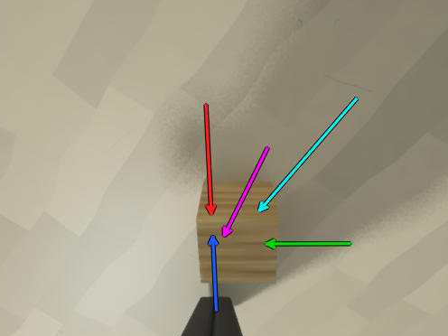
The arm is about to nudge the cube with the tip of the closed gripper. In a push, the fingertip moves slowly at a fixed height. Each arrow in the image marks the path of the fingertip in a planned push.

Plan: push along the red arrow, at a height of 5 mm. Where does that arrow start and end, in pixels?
From (206, 105) to (211, 213)

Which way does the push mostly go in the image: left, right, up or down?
down

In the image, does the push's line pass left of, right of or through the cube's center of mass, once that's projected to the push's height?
Left of it

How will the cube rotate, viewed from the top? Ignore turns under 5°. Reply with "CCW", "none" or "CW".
CCW
